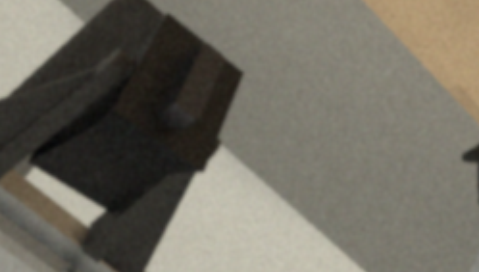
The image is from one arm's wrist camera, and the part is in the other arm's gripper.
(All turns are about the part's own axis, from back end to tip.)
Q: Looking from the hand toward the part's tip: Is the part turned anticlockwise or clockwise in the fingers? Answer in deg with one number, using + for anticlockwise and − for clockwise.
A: -7
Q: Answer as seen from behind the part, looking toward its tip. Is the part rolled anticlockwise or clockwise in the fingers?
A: clockwise
